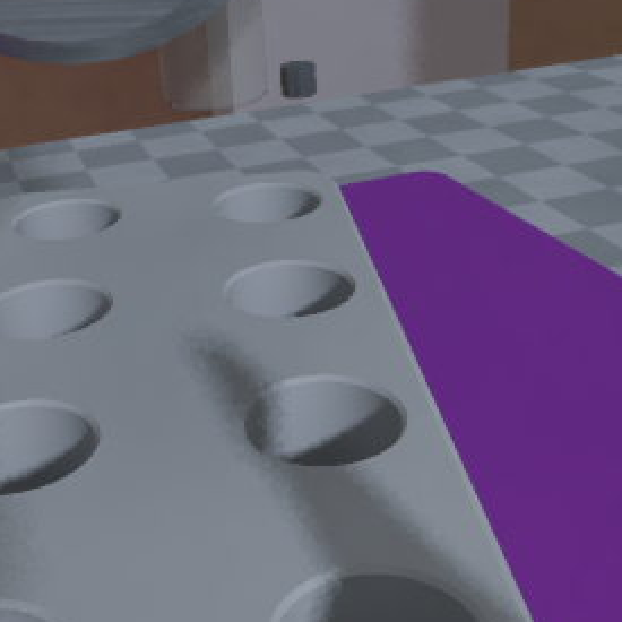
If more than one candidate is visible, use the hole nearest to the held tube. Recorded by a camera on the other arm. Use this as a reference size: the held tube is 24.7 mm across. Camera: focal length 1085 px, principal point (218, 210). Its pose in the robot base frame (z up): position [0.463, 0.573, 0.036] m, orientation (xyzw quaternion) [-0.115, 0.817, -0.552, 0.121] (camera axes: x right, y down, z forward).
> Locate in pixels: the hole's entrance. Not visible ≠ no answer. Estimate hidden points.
(267, 201)
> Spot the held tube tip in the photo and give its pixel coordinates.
(217, 97)
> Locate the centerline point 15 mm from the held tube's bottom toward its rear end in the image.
(210, 35)
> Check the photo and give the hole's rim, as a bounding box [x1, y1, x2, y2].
[216, 183, 318, 221]
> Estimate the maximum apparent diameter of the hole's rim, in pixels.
103 px
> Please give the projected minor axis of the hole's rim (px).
37 px
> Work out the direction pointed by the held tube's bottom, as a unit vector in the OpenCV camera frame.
[0.10, 0.93, 0.36]
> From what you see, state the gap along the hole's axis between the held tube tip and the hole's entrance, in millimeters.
27.7 mm
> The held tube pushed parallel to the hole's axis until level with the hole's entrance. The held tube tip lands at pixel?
(225, 206)
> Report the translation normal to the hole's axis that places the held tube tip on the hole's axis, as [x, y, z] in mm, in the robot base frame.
[-9.4, -4.6, 0.0]
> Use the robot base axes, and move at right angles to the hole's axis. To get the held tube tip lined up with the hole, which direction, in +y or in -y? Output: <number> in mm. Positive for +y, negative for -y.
-4.6
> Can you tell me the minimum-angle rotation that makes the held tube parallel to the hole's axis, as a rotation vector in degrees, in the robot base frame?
[0, -2, 0]
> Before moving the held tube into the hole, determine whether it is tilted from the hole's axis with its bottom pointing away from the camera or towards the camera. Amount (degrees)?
0°
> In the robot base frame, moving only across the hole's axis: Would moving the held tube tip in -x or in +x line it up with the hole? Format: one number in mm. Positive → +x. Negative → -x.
-9.4
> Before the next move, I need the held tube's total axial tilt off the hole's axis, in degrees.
2°
